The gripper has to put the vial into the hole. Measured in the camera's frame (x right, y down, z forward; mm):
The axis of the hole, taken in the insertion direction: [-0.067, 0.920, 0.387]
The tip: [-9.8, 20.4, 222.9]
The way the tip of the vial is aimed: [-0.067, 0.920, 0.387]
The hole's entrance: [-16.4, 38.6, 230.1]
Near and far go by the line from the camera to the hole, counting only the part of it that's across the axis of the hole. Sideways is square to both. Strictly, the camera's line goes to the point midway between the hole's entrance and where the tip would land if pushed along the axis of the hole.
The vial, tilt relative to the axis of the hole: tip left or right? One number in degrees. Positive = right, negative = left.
0
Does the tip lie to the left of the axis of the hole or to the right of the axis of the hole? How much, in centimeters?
Right, 0.54 cm
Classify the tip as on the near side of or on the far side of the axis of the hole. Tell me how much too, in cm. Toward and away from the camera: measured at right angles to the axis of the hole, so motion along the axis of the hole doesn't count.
Far side, 0.03 cm
